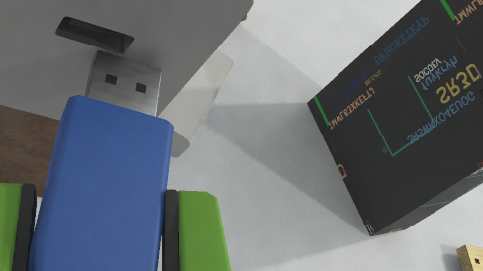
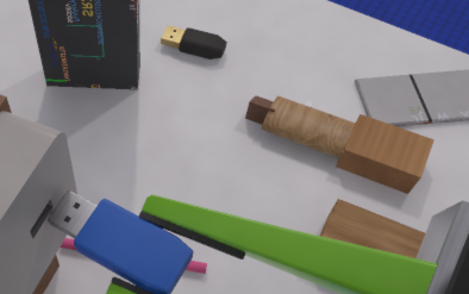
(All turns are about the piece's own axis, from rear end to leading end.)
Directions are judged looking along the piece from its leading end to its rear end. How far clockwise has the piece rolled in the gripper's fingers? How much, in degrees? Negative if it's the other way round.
-13.2
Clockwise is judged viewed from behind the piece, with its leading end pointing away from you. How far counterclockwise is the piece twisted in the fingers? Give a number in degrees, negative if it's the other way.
-13.2
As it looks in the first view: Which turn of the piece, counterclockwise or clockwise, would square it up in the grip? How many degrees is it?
13.2 degrees counterclockwise
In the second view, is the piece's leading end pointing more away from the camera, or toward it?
away
